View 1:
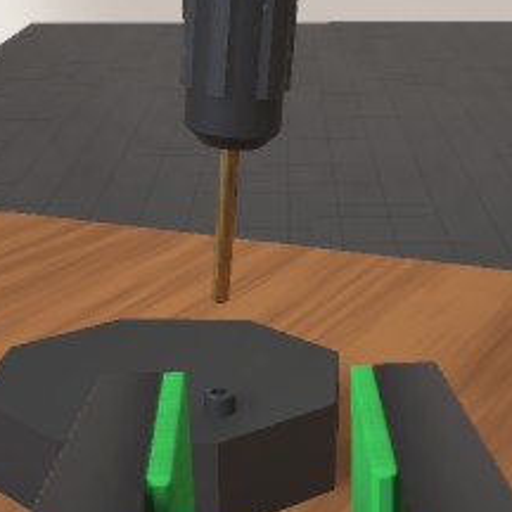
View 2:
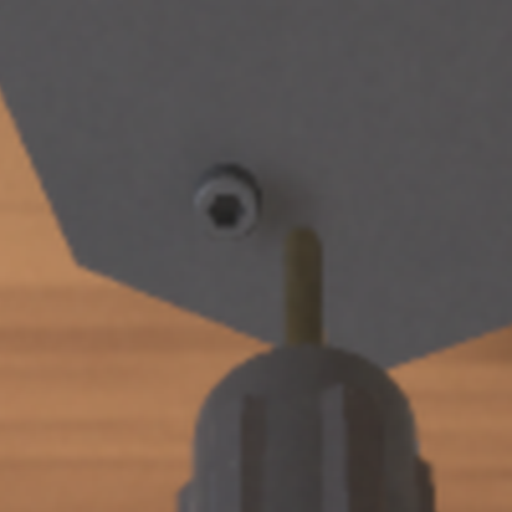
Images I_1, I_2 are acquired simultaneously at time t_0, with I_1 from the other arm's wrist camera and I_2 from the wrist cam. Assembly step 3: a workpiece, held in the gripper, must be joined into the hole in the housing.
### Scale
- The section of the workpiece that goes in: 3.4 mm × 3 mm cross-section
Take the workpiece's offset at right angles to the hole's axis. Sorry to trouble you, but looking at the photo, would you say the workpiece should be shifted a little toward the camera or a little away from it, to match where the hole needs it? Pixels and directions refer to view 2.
away
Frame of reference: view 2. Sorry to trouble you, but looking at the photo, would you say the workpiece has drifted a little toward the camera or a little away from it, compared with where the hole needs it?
toward
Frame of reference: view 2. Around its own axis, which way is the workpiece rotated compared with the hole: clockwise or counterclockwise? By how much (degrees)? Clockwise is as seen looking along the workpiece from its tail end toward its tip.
Unclear from this view: somewhere between 27.0 deg clockwise and 8.0 deg counterclockwise. I'd look again from closer, or from another side.
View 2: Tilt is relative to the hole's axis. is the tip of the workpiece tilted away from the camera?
no
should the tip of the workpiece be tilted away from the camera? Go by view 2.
yes
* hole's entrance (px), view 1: (220, 391)
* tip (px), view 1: (219, 300)
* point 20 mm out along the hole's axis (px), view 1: (217, 292)
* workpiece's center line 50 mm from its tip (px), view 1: (239, 36)
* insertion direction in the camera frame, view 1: [0.00, 0.90, 0.43]
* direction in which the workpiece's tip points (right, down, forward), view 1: [-0.09, 0.87, 0.48]
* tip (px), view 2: (302, 241)
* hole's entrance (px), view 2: (226, 211)
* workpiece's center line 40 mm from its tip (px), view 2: (305, 484)
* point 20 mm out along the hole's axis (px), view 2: (225, 291)
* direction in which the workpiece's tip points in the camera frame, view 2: [0.04, -0.67, 0.75]
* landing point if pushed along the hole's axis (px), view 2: (298, 178)
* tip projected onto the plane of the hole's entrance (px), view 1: (221, 378)
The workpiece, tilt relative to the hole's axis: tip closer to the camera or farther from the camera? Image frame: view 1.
farther
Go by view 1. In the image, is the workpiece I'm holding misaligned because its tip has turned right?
No
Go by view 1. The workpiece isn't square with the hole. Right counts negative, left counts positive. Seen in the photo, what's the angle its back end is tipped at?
-5.3°
